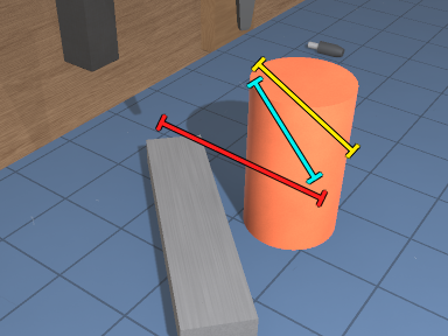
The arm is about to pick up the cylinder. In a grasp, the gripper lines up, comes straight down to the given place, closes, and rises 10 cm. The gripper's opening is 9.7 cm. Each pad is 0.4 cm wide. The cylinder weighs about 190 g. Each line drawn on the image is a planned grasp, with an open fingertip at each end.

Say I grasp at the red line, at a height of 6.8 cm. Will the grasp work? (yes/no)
no
